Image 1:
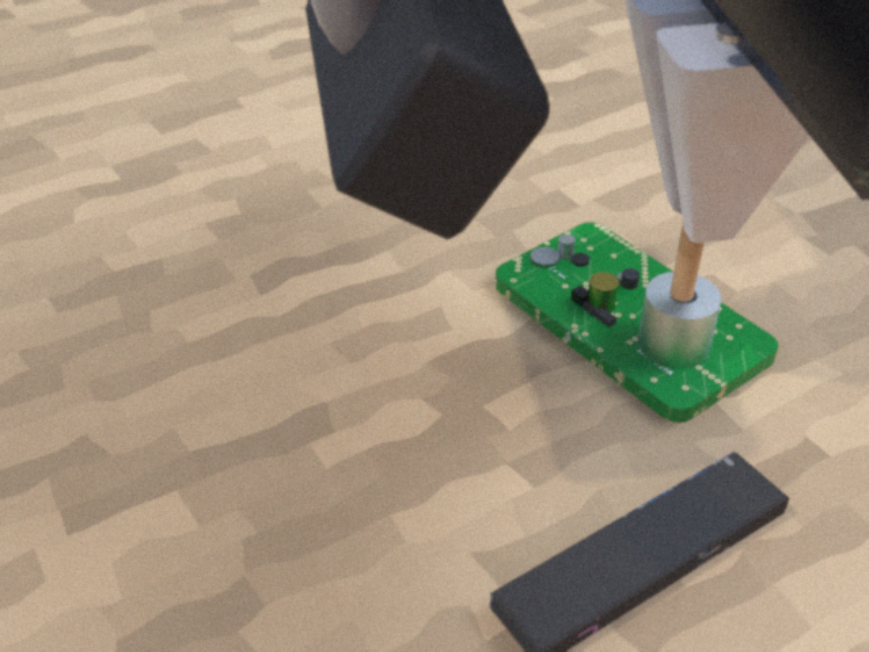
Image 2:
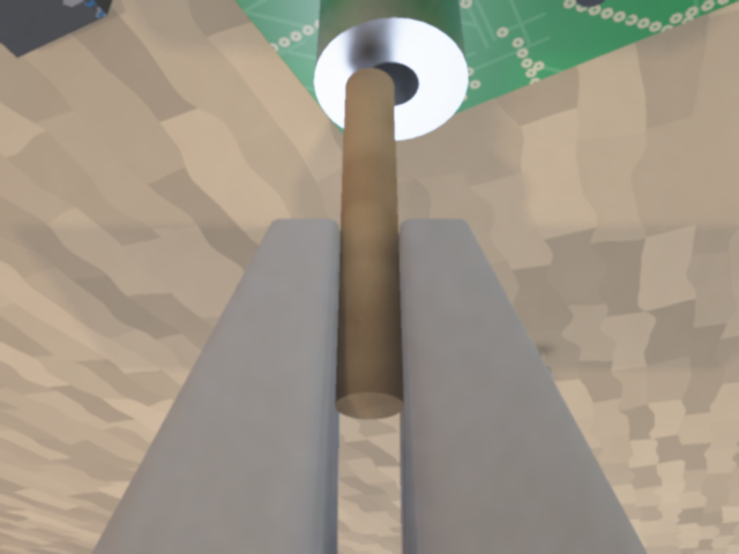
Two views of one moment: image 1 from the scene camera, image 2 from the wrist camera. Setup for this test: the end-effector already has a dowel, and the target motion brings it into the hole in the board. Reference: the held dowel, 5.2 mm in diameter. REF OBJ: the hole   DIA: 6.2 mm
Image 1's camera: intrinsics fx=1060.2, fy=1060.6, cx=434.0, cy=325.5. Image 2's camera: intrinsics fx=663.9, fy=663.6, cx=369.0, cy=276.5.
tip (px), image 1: (681, 293)
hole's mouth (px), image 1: (683, 294)
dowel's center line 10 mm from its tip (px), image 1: (688, 257)
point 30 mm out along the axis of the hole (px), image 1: (705, 181)
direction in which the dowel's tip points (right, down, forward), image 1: [0.00, 0.75, 0.66]
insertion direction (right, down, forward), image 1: [0.00, 0.75, 0.66]
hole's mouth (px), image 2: (391, 85)
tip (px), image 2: (369, 88)
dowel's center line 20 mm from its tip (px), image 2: (369, 242)
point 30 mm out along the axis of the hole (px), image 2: (397, 327)
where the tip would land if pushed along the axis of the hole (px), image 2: (369, 72)
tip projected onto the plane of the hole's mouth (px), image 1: (679, 302)
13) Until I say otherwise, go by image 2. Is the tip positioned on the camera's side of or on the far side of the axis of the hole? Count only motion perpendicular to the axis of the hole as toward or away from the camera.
camera's side
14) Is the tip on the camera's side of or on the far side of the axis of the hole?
camera's side
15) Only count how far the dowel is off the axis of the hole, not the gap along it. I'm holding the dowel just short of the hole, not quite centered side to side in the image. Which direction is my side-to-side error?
Leftward.
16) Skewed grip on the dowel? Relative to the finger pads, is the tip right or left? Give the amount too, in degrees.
0°
